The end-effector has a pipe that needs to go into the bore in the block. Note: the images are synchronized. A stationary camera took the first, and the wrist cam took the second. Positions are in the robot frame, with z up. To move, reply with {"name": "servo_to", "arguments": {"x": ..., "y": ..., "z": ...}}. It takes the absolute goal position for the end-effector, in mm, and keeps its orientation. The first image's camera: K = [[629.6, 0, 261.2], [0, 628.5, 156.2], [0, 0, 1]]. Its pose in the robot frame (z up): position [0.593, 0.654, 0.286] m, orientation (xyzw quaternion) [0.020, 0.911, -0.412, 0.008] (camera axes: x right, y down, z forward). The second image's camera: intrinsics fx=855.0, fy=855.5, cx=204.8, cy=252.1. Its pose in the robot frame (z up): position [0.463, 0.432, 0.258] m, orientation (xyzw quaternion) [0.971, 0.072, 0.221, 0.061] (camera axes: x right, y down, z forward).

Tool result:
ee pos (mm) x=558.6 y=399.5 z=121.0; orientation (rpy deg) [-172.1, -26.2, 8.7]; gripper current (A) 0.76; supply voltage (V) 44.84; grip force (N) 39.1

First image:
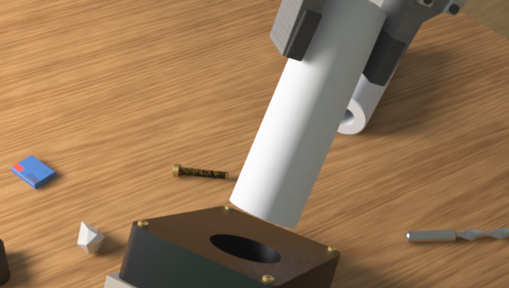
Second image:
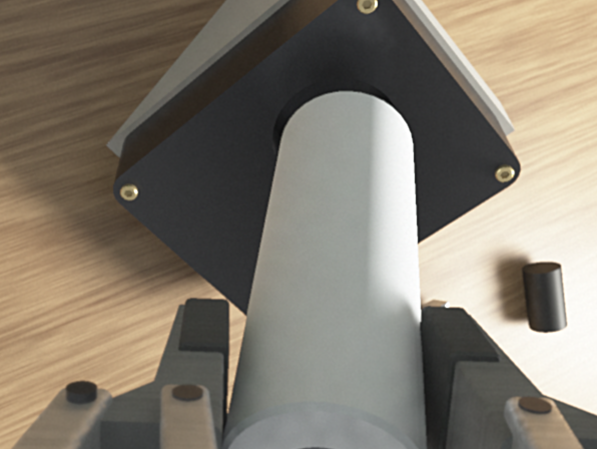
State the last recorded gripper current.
0.76 A
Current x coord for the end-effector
558.6
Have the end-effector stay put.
{"name": "servo_to", "arguments": {"x": 558.6, "y": 399.5, "z": 121.0}}
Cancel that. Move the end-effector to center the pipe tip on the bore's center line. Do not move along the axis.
{"name": "servo_to", "arguments": {"x": 561.3, "y": 393.3, "z": 118.1}}
